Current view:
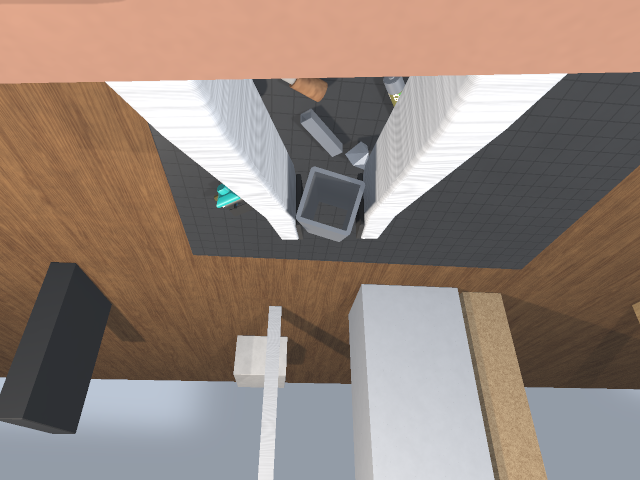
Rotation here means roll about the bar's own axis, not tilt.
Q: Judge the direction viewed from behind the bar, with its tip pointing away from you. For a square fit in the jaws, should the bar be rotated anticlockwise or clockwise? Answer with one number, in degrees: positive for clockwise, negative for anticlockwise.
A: -18
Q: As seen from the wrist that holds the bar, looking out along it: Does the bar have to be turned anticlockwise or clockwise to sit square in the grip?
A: Anticlockwise
